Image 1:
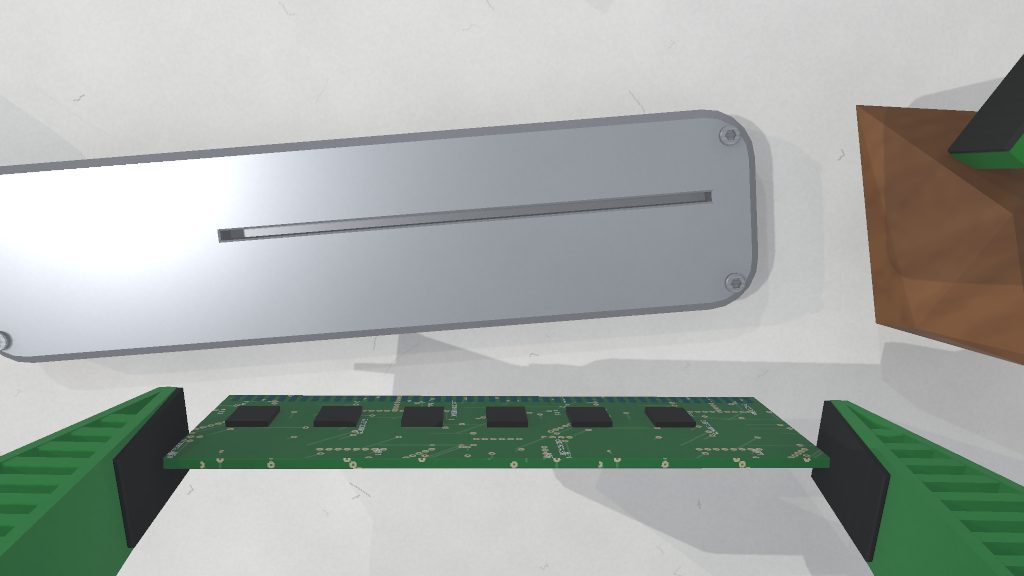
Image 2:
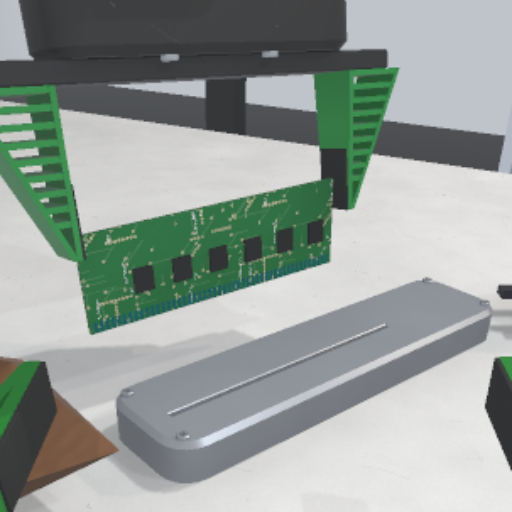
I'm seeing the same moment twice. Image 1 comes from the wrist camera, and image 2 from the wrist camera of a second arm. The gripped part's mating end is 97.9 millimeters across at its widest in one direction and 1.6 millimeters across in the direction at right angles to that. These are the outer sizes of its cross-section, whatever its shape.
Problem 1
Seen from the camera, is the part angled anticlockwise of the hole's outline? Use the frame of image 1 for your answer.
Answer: No

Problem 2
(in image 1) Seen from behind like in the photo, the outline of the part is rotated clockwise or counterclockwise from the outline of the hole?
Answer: clockwise

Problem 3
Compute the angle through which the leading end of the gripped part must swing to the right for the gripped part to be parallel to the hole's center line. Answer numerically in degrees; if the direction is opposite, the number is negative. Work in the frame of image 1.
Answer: 3.1

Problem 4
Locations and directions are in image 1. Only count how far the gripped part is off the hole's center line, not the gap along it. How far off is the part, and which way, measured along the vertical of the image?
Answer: 33.4 mm toward the bottom

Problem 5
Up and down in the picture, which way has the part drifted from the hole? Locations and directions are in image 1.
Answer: Down

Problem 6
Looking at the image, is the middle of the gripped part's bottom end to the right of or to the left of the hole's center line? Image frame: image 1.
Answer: right

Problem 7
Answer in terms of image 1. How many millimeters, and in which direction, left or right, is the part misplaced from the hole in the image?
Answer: 6.4 mm, right

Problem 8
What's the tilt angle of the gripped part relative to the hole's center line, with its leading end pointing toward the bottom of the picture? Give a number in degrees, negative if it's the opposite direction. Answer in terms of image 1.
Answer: 0.0

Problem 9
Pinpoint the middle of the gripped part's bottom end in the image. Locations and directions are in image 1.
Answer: [496, 399]

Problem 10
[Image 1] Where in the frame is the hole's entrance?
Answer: [465, 216]

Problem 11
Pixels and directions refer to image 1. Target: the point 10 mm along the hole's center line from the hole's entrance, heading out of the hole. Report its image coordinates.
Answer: [462, 219]

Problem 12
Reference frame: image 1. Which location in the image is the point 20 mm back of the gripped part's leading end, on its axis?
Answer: [501, 435]

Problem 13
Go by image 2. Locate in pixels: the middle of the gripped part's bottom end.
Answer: [221, 294]

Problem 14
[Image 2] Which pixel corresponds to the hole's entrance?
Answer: [292, 364]

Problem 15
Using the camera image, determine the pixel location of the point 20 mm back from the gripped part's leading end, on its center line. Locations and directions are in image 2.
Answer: [218, 239]

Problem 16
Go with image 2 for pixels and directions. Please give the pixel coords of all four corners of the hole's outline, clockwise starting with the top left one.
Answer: [174, 410], [381, 325], [385, 327], [178, 413]

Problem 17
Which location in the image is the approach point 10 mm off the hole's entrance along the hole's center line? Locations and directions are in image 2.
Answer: [293, 337]

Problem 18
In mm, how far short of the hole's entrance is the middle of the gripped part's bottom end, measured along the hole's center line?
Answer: 14.4 mm

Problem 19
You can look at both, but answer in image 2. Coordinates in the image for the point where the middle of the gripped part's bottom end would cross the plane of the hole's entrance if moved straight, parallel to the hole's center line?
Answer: [221, 331]

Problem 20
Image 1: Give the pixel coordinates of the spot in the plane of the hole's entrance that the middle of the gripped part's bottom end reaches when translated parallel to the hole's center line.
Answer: [497, 379]

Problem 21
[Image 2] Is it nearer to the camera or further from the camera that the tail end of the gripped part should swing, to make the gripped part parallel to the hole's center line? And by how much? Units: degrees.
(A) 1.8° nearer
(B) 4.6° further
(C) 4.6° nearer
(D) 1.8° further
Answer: D
